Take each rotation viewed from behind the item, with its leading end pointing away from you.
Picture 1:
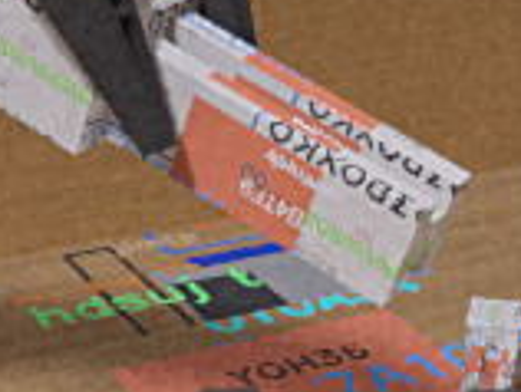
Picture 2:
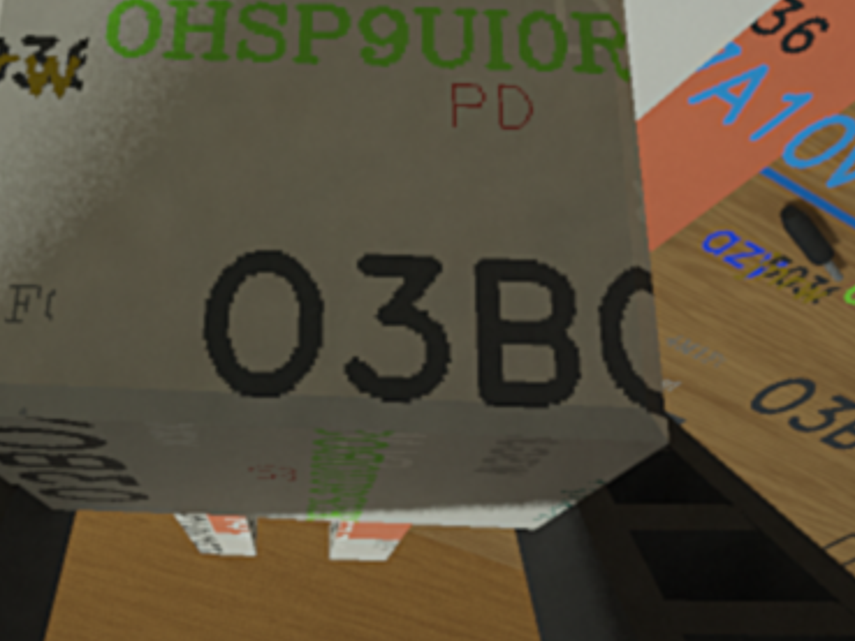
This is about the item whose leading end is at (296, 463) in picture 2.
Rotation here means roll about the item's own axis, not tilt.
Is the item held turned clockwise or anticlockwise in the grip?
Clockwise
